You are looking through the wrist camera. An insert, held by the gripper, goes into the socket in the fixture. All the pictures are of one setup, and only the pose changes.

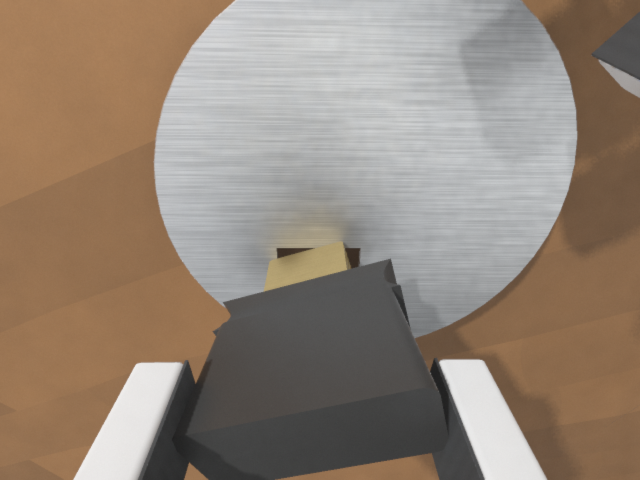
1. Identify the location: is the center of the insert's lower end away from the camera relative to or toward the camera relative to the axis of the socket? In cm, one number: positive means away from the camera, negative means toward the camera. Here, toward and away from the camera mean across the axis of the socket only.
-0.13
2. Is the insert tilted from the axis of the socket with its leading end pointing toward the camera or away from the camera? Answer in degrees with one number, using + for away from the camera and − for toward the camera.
0
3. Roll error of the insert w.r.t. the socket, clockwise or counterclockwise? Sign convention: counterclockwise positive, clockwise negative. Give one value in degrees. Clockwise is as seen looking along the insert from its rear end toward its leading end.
18
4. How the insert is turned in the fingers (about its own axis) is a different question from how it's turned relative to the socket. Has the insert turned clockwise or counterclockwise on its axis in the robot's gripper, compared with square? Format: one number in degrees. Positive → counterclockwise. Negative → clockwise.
18
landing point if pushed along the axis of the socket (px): (312, 266)

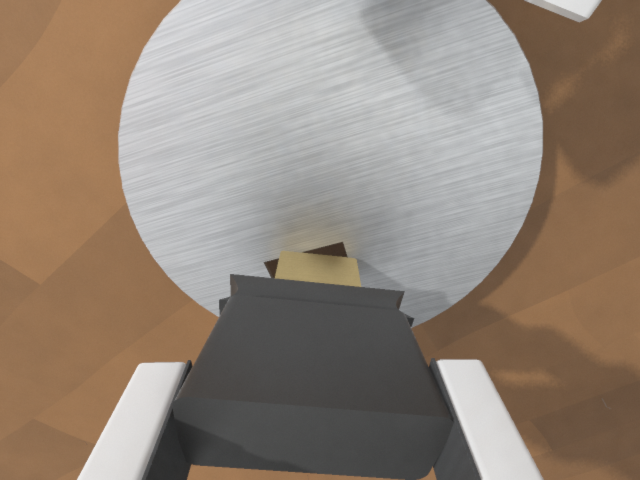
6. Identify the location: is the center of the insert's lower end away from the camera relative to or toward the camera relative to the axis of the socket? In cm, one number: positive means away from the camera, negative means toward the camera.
-0.09
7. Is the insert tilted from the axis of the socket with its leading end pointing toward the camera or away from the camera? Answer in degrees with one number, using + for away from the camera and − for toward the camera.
2
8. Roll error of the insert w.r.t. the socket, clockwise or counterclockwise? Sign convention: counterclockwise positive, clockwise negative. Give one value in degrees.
-23
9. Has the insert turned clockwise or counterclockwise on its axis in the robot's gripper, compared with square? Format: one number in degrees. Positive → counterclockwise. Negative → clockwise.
-6
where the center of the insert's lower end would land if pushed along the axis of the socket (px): (316, 269)

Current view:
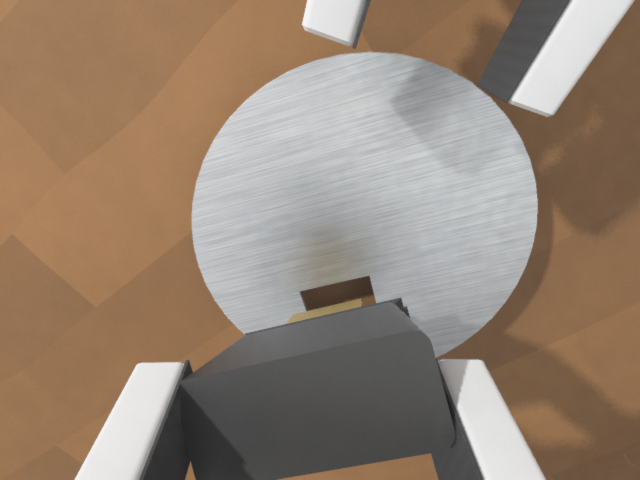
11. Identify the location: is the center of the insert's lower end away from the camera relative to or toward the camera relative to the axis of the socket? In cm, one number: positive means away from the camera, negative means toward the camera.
0.20
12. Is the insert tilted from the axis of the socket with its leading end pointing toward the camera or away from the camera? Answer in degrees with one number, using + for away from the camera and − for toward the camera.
21
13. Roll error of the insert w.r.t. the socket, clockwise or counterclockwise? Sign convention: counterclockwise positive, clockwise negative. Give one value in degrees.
1
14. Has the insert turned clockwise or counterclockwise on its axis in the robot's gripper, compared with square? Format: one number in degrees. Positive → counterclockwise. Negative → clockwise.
15
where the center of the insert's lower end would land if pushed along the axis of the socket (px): (331, 305)

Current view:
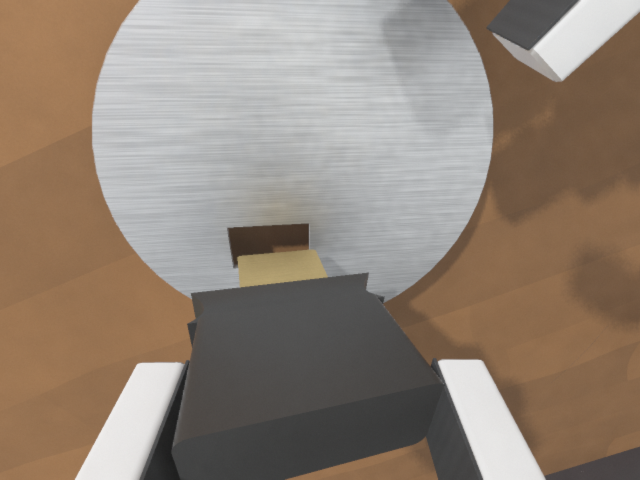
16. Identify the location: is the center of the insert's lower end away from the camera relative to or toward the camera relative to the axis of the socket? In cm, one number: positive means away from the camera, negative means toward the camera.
0.40
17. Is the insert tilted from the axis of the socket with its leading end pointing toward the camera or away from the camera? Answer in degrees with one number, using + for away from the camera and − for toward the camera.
1
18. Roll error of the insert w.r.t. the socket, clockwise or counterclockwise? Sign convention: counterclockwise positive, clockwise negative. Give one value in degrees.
-3
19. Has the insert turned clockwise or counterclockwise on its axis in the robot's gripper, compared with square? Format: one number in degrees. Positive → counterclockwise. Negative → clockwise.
-3
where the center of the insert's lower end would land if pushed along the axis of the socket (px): (276, 254)

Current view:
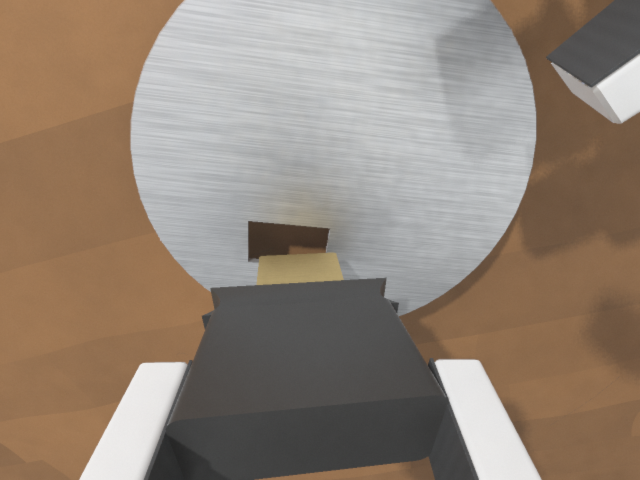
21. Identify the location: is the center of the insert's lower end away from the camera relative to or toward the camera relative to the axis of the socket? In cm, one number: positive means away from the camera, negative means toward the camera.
0.61
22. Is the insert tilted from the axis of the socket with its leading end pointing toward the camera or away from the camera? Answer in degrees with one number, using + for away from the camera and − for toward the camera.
3
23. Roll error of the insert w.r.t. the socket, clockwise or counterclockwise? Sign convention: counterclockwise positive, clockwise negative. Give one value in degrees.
6
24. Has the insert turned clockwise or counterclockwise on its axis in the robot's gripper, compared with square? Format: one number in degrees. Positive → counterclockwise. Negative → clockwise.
0
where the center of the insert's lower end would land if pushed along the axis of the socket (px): (299, 258)

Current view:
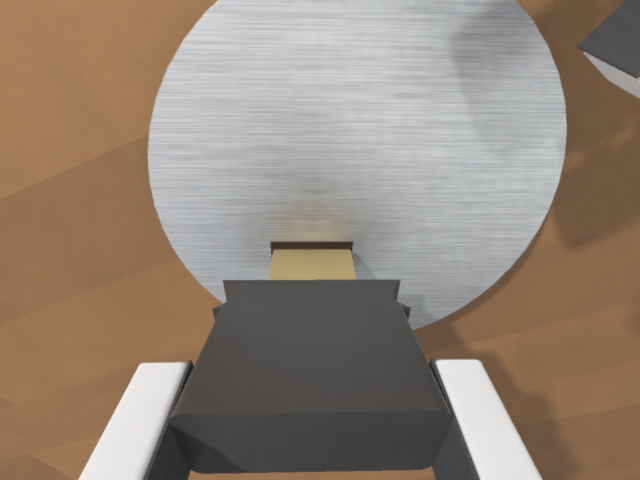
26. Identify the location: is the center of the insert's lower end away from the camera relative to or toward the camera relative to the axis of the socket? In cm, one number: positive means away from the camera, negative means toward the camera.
0.00
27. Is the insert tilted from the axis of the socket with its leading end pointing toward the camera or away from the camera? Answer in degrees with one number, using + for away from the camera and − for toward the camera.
0
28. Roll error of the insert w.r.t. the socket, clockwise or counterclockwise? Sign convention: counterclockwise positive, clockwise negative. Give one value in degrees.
0
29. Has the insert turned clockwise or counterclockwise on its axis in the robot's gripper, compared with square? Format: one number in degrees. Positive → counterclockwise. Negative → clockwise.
0
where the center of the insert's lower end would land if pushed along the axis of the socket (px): (312, 262)

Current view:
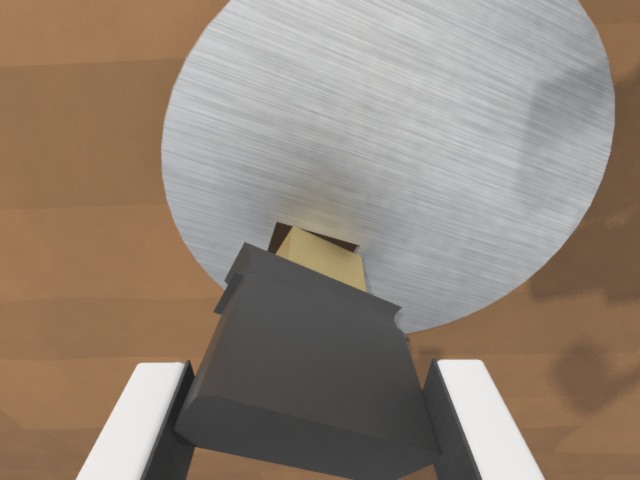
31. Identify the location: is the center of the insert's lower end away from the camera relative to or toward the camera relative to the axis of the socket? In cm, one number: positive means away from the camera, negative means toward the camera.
0.08
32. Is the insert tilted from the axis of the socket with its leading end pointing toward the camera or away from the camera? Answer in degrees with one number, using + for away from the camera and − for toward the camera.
0
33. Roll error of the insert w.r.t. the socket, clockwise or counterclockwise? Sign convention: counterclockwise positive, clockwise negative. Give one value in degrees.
-10
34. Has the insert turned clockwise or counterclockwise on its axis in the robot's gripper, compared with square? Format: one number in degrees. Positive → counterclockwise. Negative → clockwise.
-28
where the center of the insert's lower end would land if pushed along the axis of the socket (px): (317, 255)
